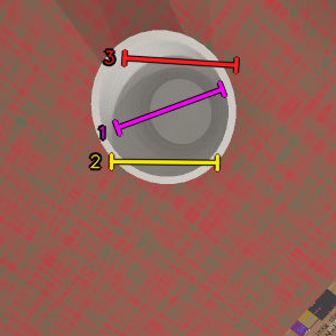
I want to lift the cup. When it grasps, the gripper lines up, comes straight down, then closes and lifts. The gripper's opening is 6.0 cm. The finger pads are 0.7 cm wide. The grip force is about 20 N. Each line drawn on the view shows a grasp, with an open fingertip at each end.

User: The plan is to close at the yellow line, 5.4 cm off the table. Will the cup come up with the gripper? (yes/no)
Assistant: no
